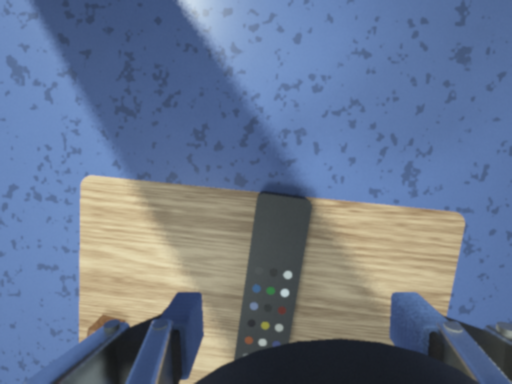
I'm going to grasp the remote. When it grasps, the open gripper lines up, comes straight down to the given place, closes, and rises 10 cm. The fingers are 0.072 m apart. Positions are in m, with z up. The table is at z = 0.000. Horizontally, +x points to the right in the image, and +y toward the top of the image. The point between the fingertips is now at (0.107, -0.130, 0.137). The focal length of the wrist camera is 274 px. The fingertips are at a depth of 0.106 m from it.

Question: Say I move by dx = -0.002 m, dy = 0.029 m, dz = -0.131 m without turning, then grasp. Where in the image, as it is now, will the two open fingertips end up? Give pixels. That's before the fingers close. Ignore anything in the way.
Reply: (235, 195) and (320, 194)

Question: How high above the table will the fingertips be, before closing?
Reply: 0.005 m

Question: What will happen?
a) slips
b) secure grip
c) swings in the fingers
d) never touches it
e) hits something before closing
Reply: b

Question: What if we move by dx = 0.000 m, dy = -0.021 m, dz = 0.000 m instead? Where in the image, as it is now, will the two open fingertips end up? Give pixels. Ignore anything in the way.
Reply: (204, 363) and (386, 366)

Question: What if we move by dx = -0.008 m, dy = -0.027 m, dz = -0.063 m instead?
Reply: (215, 296) and (329, 297)
